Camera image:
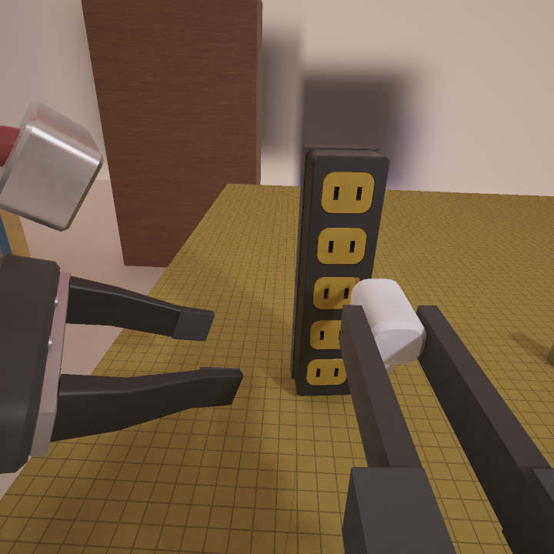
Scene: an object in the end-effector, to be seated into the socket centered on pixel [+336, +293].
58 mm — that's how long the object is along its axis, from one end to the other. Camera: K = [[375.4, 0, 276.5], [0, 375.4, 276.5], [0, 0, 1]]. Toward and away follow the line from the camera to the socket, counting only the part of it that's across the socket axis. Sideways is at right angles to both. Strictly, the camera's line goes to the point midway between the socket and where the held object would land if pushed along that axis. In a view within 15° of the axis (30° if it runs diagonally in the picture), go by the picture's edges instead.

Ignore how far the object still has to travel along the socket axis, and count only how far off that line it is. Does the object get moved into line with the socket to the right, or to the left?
left
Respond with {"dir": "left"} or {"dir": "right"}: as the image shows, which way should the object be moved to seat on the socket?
{"dir": "left"}
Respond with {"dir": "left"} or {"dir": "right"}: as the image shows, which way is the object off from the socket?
{"dir": "right"}
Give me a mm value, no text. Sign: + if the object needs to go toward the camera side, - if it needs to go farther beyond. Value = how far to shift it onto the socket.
-7.7
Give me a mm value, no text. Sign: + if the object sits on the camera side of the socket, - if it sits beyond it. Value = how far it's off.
7.7
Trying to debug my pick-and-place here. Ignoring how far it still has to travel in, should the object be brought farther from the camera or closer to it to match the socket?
Farther
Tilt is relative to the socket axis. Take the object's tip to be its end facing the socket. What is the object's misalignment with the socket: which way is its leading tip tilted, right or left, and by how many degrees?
Right, 4 degrees
